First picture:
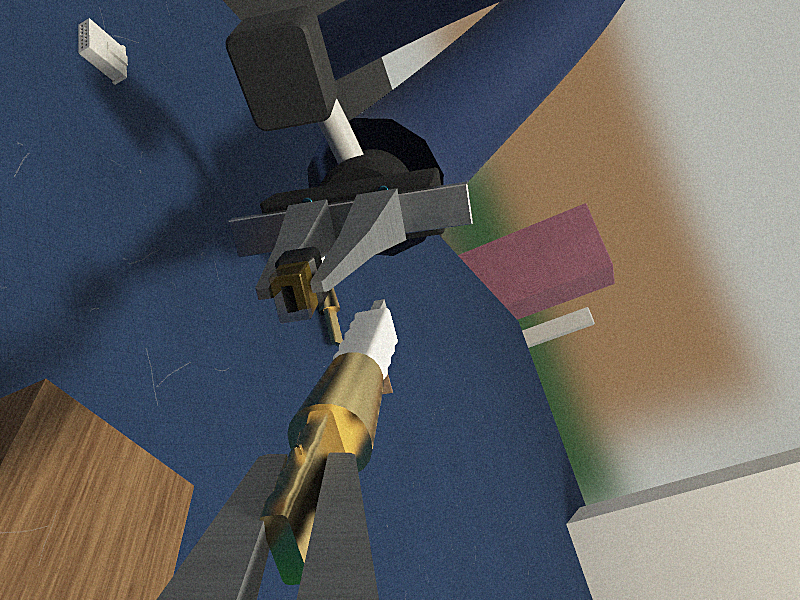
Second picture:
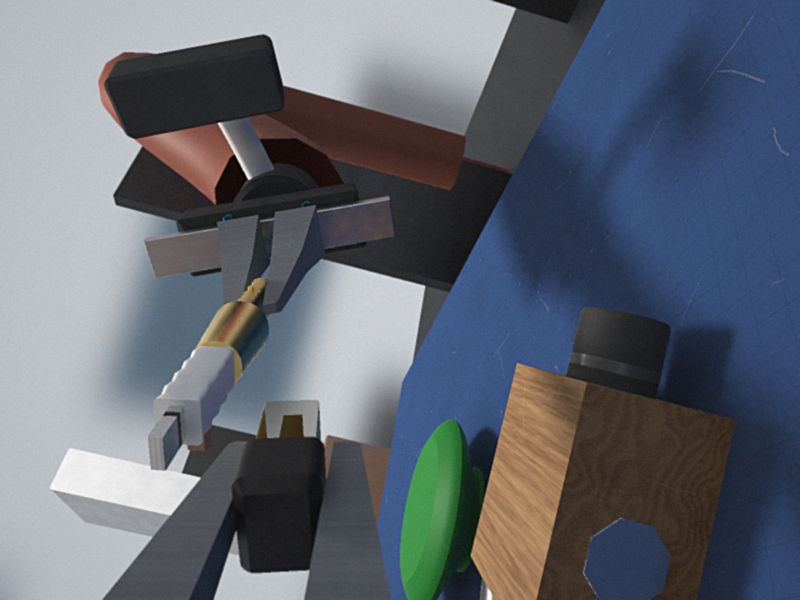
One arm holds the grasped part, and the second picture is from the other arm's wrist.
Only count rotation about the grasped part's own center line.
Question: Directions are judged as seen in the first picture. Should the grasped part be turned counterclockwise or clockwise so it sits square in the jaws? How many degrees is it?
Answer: clockwise, 12 degrees
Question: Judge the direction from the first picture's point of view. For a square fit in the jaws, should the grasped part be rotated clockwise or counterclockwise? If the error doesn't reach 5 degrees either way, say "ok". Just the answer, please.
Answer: clockwise
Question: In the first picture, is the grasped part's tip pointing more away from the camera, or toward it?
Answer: away
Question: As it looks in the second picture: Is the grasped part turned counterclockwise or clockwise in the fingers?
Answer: clockwise
